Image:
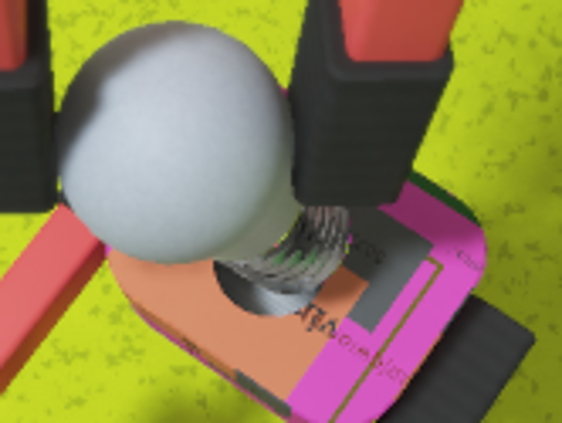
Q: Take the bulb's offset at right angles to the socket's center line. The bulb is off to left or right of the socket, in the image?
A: Right
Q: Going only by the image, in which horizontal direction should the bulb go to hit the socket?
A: Leftward
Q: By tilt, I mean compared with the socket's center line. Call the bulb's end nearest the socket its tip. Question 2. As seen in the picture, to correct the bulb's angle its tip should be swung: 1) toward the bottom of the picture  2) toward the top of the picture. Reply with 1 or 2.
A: 2
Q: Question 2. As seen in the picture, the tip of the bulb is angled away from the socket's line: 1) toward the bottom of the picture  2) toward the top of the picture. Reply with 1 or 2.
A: 1
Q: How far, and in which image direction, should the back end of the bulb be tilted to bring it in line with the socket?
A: 25° to the right
